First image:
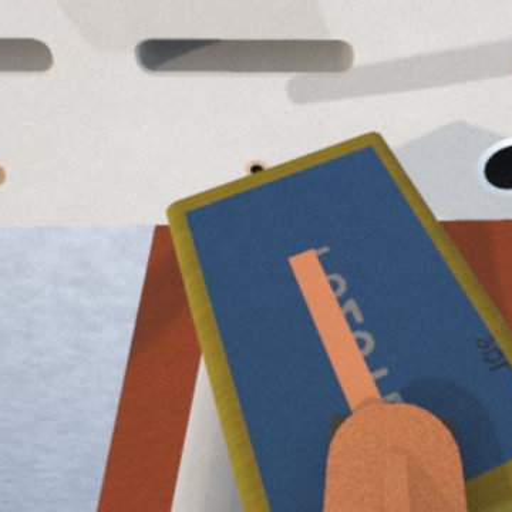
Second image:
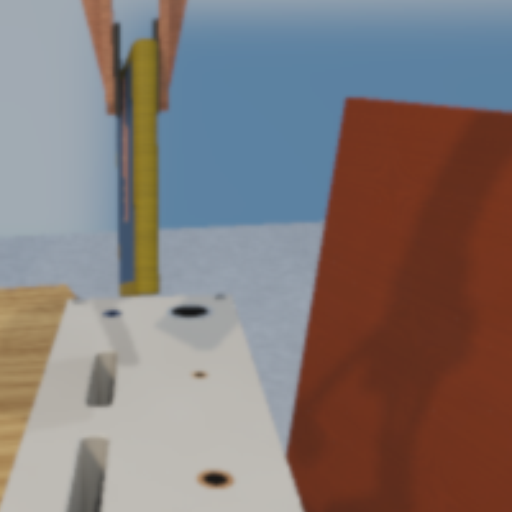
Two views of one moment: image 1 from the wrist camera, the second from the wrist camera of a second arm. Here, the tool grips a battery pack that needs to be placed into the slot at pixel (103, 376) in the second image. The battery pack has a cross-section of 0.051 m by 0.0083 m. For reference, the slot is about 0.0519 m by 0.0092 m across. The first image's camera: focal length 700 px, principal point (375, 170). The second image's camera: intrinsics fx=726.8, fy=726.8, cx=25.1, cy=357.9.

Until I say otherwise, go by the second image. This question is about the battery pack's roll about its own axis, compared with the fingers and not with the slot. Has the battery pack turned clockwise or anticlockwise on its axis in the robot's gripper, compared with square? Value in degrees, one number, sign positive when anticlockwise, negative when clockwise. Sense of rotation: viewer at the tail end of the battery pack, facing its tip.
10
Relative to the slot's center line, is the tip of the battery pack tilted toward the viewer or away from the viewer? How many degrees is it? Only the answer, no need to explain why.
toward, 18 deg
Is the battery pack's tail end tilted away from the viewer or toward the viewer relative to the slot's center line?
away
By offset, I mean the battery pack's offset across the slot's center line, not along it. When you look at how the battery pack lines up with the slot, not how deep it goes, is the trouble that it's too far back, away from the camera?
Yes
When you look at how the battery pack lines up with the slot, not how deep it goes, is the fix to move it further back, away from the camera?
No
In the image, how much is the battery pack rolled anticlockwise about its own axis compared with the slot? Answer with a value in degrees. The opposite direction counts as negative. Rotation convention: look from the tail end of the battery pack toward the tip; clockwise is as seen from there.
10
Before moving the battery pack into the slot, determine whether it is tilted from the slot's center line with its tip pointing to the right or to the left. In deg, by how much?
left, 1 deg
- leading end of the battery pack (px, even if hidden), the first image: (278, 177)
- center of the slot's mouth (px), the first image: (247, 57)
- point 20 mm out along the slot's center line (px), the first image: (241, 105)
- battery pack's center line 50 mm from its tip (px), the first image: (358, 353)
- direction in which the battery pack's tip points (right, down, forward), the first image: [-0.38, -0.61, 0.69]
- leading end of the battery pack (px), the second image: (137, 295)
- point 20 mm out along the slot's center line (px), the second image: (100, 326)
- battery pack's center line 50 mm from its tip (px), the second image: (135, 159)
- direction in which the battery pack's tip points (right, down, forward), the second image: [0.02, 1.00, 0.07]
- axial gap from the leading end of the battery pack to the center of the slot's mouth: 28.9 mm
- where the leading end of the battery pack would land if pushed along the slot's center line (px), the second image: (139, 367)
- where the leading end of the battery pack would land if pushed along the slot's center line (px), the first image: (282, 103)
